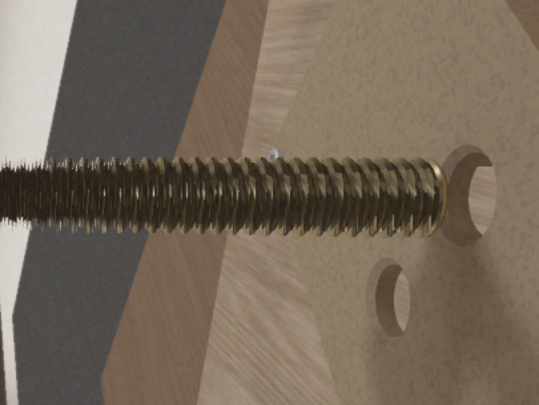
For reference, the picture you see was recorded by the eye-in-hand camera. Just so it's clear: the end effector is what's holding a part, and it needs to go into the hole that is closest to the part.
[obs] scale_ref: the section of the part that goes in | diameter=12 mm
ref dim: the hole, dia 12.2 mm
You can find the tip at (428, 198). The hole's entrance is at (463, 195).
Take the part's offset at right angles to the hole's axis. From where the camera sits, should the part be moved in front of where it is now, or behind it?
in front
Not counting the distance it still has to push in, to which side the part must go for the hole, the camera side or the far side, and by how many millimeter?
To the camera side, 1 mm.
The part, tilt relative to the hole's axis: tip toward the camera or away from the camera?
toward
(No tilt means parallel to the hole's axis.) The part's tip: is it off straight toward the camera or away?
Toward, by 3°.
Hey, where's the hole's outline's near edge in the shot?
(491, 195)
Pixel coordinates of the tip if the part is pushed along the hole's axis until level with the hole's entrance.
(458, 198)
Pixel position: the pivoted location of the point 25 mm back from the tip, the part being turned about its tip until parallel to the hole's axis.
(246, 196)
